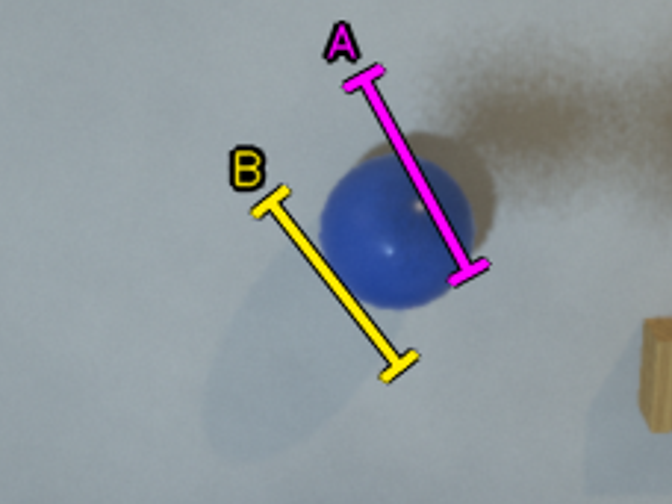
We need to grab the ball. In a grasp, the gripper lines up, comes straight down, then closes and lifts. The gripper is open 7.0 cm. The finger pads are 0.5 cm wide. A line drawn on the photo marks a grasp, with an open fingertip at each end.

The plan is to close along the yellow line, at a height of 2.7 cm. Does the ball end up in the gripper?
No
